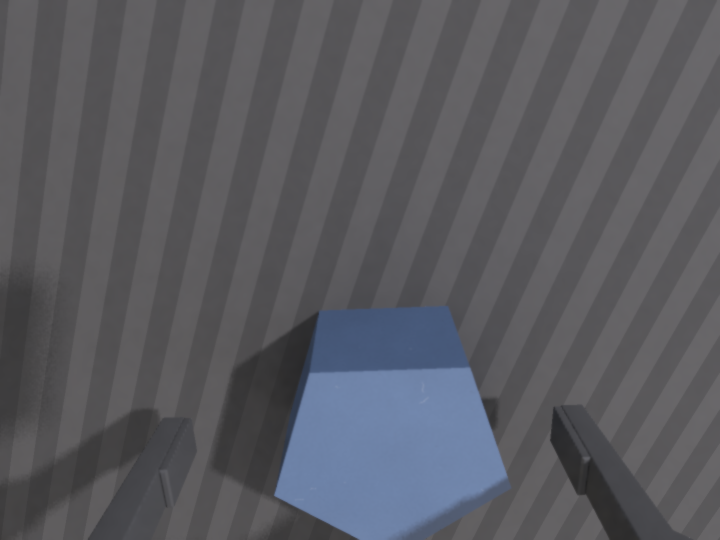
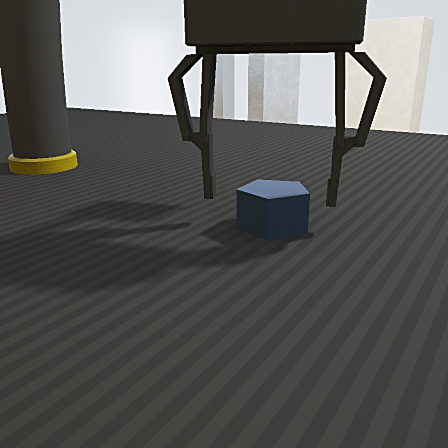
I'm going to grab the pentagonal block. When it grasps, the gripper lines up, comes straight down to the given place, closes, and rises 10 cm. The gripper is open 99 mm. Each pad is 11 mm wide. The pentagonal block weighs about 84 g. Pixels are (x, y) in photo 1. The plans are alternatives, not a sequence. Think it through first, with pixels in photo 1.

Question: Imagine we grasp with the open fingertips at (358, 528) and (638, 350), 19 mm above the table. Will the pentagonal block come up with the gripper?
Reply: Way in: clear.
The fingers overlap it by 17 mm from their tips.
They meet a corner or a slope.
That's too steep for friction to hold.
Answer: No

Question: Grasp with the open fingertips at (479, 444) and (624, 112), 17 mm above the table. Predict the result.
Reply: Way in: a finger hits the pentagonal block at (475, 488).
Answer: A finger hits the pentagonal block on the way in.
